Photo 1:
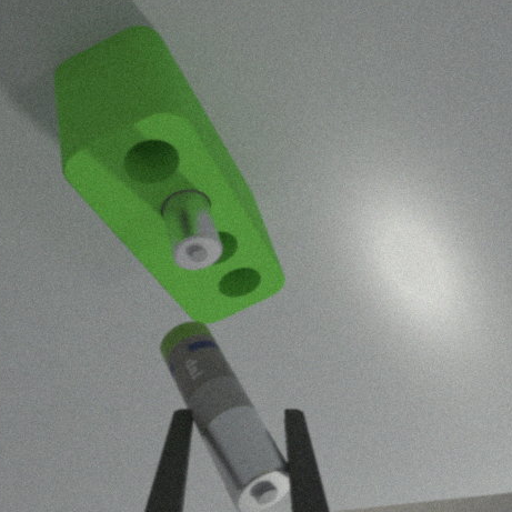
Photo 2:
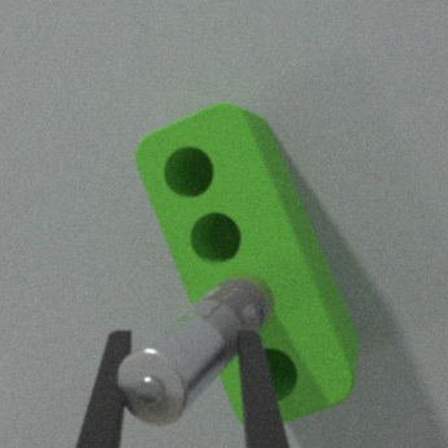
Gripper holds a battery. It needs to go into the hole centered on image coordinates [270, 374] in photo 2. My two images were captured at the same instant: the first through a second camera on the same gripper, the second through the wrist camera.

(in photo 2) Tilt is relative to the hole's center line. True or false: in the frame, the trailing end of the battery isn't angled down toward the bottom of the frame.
False

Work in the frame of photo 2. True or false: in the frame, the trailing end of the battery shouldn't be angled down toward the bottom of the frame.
True

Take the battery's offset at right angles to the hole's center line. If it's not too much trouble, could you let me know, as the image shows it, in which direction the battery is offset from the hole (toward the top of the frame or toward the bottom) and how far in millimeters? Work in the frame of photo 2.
Toward the top of the frame, 29 mm

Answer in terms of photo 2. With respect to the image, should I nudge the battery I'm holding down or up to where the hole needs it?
down

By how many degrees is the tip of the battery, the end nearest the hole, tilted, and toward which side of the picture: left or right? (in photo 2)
10° to the right

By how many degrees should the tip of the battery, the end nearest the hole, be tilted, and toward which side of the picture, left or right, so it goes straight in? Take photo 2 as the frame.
10° to the left

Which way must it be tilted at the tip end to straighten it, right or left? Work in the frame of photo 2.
left
